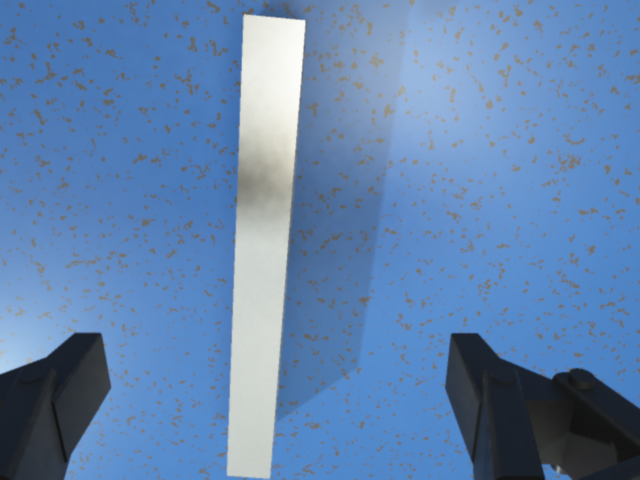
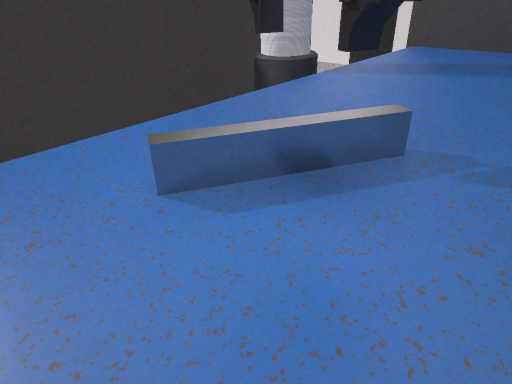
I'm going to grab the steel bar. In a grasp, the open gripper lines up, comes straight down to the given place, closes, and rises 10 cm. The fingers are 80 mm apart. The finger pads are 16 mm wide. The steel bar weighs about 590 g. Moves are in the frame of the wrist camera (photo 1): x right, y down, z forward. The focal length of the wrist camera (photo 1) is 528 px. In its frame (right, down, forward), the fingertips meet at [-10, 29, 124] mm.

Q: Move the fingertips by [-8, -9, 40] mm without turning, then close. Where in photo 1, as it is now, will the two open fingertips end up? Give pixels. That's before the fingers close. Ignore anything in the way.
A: [134, 304] and [391, 304]

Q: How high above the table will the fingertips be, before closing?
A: 34 mm

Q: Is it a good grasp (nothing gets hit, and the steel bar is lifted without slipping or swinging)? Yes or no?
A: No
